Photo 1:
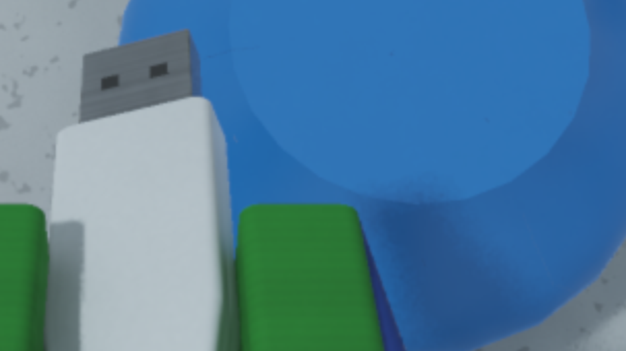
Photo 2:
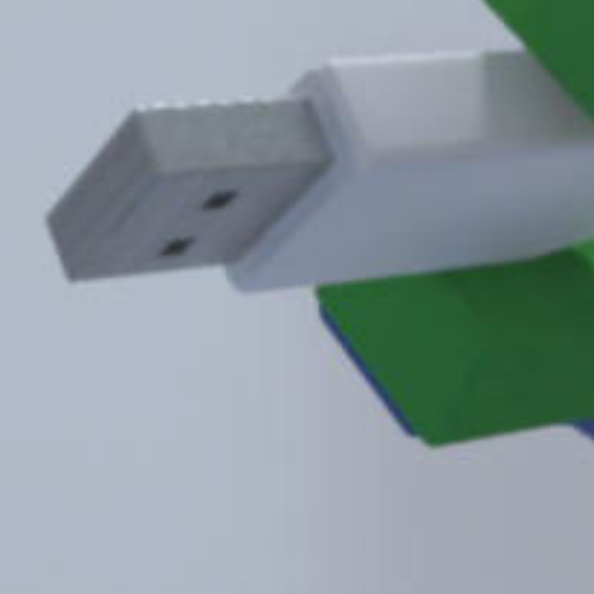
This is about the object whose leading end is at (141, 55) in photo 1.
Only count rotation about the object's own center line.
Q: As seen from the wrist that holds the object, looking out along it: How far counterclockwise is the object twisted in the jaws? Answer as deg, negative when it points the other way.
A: 18
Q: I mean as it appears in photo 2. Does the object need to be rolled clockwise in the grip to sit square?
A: no
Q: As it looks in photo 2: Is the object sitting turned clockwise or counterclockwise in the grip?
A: clockwise
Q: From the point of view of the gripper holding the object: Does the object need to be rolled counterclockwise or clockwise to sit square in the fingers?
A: clockwise
